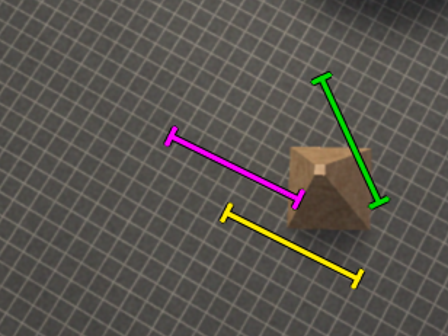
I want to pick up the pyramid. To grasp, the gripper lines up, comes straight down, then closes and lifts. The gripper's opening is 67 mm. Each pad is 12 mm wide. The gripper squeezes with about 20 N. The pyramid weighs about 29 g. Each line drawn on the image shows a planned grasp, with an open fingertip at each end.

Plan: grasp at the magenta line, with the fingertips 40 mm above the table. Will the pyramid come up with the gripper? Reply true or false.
false
